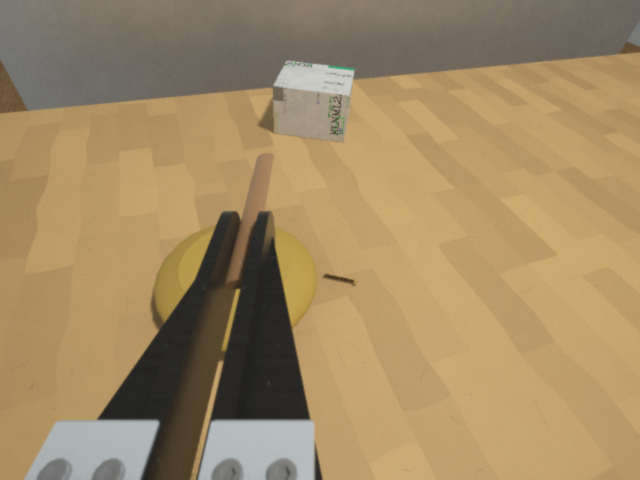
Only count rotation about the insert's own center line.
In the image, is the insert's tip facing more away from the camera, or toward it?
away
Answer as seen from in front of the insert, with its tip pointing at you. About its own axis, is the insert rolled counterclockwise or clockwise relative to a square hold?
clockwise
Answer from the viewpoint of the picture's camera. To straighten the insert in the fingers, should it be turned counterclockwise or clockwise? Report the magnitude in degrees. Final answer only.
clockwise, 14°
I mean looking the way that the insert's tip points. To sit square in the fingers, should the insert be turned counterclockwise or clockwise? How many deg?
clockwise, 14°
